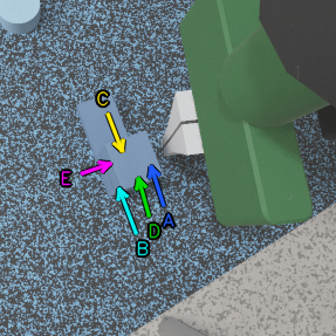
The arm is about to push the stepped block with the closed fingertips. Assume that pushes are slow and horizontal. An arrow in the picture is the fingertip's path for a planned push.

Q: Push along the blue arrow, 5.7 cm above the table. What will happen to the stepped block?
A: It slides, and turns counterclockwise by about 10° (seen from above).
